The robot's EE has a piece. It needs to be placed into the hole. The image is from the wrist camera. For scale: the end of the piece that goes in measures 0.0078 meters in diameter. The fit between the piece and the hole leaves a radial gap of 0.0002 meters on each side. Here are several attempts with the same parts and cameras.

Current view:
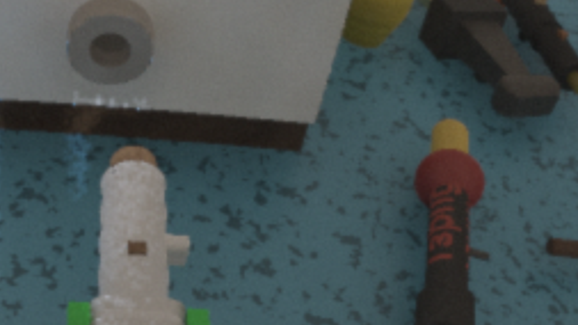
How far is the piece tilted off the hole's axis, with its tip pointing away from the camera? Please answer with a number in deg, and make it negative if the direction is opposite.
0
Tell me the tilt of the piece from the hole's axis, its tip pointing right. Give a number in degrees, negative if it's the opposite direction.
0
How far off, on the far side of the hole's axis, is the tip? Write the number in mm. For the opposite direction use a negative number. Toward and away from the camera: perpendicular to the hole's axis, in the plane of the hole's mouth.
3.7
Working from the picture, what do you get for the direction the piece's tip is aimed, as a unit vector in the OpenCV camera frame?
[0.00, -0.75, 0.67]
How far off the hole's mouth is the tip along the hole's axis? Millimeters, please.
28.5 mm

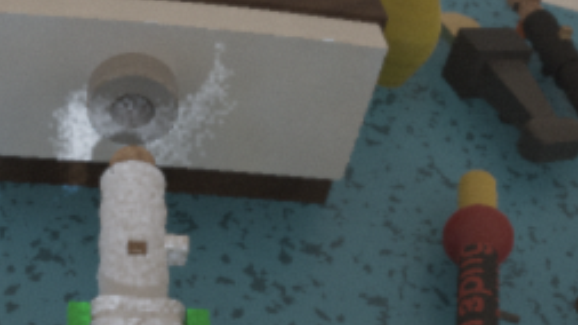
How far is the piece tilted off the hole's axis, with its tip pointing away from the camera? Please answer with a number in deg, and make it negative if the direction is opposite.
0
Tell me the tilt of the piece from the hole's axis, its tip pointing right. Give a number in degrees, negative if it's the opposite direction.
0
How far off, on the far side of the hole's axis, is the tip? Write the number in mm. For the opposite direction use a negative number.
-0.2
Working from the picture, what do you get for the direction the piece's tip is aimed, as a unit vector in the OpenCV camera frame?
[0.00, -0.75, 0.66]
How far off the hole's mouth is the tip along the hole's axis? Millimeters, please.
14.2 mm

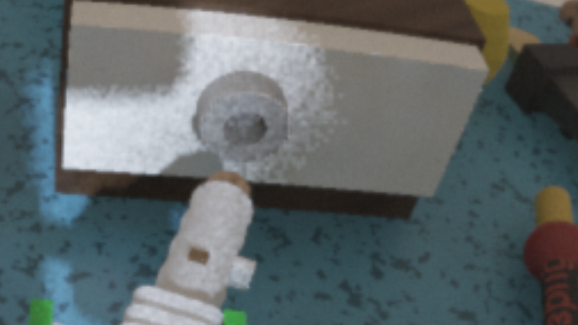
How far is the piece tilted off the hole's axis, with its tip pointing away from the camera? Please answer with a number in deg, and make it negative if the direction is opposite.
10
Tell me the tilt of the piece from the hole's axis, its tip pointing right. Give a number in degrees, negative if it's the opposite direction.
16
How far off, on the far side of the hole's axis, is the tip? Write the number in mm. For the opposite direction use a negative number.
1.5
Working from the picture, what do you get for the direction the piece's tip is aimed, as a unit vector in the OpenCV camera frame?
[0.31, -0.64, 0.71]
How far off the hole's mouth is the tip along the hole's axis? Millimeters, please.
13.3 mm

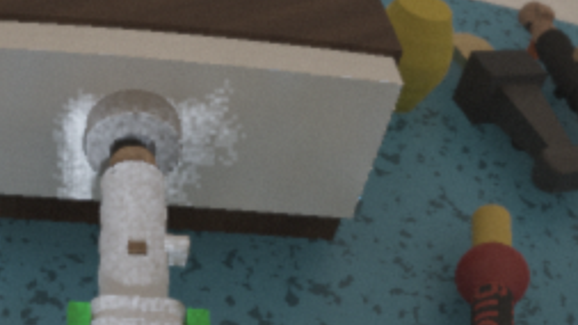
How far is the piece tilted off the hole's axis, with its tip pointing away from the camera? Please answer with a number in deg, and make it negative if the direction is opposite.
0
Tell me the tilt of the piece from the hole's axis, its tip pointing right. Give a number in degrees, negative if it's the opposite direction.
0
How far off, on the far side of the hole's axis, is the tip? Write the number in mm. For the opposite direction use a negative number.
0.0
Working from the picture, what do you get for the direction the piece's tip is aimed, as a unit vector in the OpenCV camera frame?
[0.00, -0.75, 0.67]
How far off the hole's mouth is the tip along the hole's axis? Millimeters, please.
2.8 mm

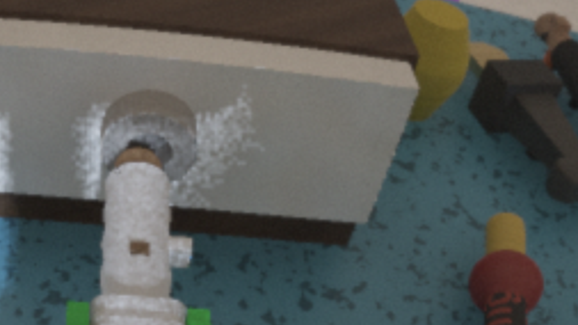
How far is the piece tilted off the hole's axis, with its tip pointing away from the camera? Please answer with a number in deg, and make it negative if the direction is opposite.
0
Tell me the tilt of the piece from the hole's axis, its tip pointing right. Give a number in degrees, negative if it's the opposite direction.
0
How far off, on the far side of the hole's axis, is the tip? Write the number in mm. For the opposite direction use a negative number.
0.4
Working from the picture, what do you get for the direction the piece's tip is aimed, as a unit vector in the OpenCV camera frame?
[0.02, -0.74, 0.68]
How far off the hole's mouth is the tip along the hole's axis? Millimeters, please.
2.8 mm

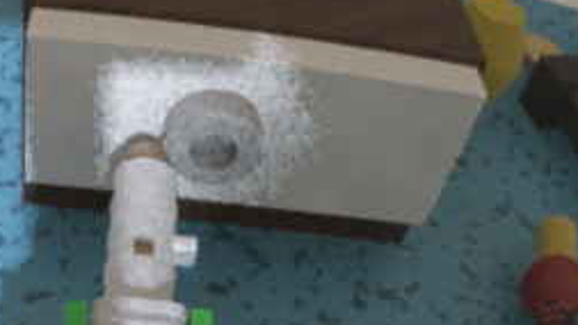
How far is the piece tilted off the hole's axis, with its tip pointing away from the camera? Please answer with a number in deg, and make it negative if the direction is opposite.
1
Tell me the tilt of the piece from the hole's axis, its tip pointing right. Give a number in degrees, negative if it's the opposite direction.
0
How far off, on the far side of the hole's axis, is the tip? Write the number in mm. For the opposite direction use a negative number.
0.9
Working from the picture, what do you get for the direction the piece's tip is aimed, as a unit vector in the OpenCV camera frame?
[0.06, -0.76, 0.64]
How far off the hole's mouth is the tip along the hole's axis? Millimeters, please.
0.9 mm

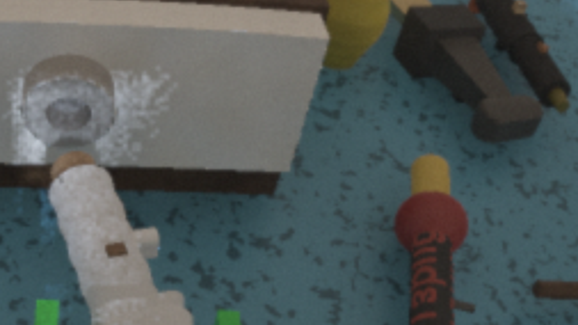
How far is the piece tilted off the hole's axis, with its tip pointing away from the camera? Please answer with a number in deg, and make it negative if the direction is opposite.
2
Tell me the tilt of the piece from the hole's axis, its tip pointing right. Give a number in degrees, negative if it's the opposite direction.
-14
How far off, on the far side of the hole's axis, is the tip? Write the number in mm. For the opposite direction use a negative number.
1.3
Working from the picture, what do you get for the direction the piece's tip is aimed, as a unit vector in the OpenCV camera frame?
[-0.29, -0.72, 0.63]
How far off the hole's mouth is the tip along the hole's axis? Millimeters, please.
12.5 mm

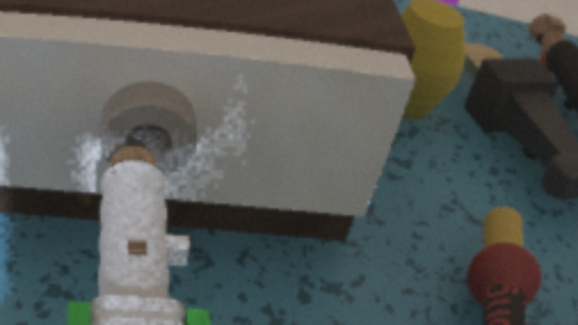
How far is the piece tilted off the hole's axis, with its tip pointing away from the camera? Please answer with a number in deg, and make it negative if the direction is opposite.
-2
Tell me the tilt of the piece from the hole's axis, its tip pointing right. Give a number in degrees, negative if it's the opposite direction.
-1
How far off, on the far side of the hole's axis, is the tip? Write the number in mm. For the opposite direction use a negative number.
0.4
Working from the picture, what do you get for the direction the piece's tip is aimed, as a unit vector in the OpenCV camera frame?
[0.00, -0.75, 0.67]
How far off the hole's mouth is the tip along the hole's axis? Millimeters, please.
4.9 mm
